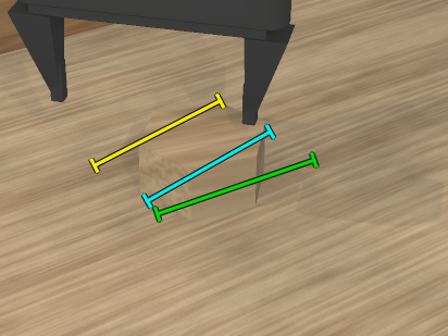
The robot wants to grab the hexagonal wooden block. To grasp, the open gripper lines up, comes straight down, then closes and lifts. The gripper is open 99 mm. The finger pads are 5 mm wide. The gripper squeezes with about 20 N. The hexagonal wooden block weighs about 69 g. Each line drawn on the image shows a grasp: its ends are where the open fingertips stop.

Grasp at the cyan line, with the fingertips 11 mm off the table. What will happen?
It's held firmly, and lifts cleanly.
